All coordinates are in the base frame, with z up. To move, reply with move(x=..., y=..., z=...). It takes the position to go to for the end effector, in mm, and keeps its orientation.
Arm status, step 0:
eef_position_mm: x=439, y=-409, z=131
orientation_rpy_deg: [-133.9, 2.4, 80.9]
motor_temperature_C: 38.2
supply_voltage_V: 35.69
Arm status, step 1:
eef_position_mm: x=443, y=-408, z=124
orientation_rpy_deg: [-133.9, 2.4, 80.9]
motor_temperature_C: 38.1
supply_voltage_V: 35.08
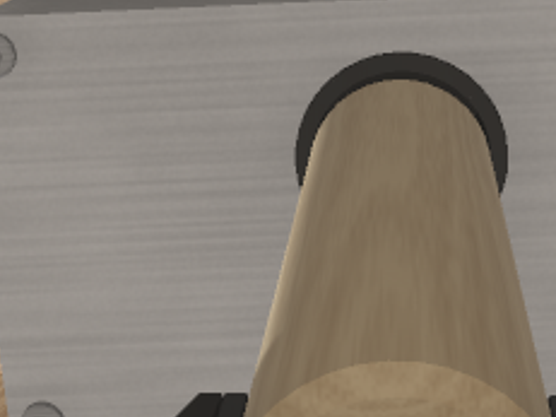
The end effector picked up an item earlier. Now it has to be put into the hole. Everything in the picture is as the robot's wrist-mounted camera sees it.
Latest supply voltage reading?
35.08 V
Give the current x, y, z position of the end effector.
x=443, y=-408, z=124
